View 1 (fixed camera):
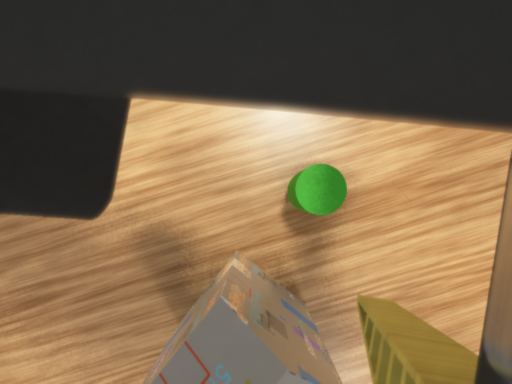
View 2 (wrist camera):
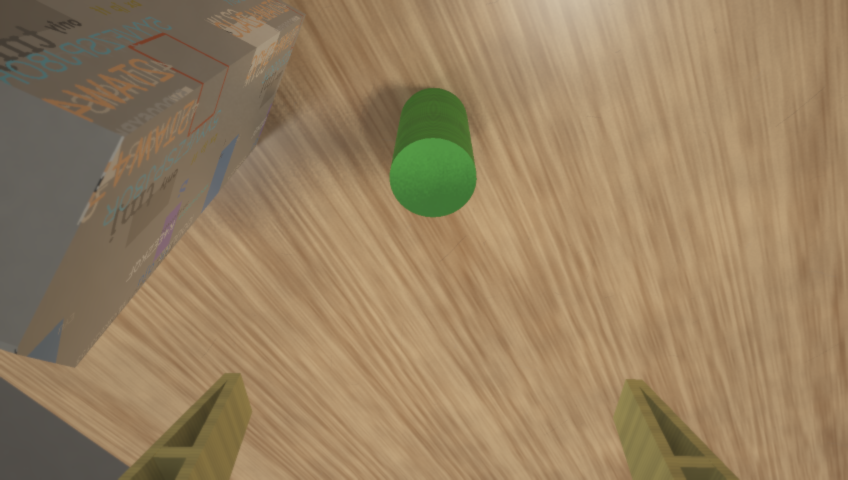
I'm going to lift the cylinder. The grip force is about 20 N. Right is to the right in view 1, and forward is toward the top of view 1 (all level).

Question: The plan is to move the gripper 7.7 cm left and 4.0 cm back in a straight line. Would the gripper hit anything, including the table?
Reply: Yes
